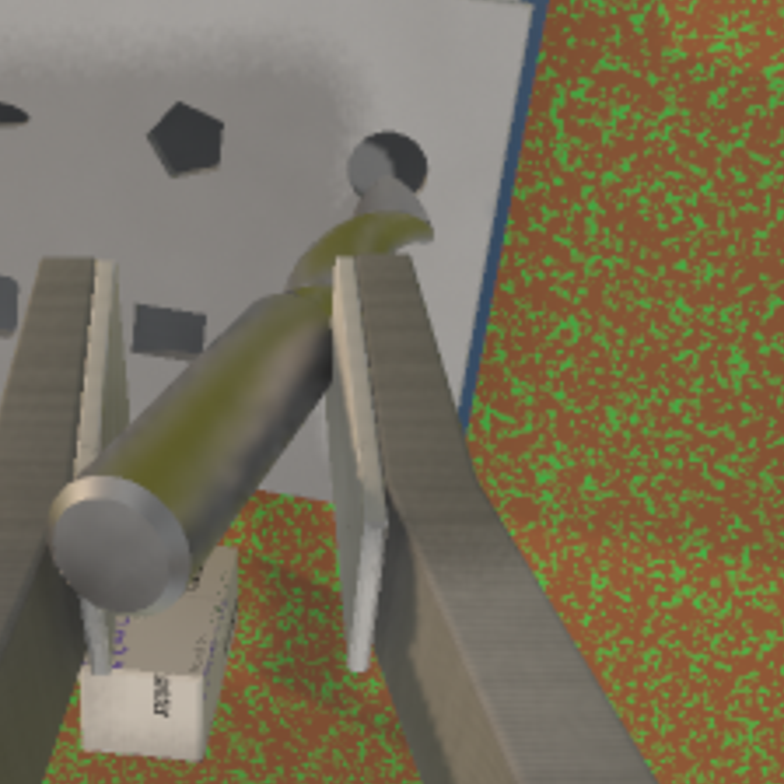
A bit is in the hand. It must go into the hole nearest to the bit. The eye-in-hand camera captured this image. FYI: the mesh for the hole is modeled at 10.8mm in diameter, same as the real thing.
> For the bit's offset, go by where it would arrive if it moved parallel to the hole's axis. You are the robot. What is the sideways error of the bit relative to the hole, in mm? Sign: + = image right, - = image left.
+2.7 mm
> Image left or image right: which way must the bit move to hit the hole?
Image left
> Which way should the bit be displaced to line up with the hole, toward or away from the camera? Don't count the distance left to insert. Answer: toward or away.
toward
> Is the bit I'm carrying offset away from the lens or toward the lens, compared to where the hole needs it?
It's offset away from the lens.
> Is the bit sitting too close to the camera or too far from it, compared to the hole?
Too far
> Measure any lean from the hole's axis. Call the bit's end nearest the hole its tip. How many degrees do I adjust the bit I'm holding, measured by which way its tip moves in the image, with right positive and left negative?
-12°
